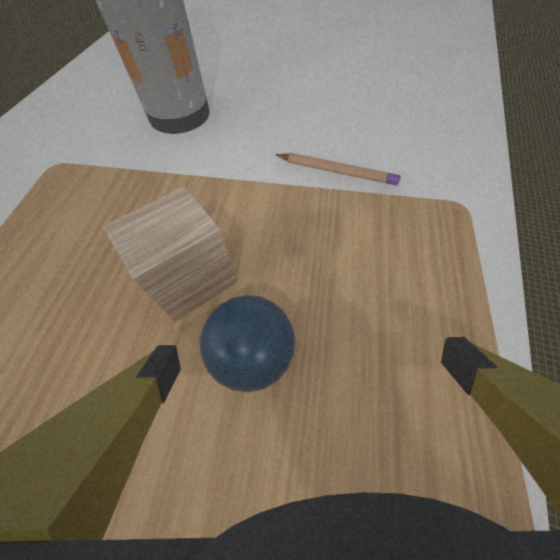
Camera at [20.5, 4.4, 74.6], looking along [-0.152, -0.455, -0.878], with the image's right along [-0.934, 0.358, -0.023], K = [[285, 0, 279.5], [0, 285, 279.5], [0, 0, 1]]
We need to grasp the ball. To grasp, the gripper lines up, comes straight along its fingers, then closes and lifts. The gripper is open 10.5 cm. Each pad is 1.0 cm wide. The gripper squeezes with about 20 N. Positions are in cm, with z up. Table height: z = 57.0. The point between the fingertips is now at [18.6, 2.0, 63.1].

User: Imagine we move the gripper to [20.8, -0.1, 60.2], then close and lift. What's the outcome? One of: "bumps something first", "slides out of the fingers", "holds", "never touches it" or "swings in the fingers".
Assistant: holds

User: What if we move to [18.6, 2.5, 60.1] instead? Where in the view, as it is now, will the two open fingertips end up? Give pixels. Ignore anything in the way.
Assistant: [201, 381] and [418, 375]
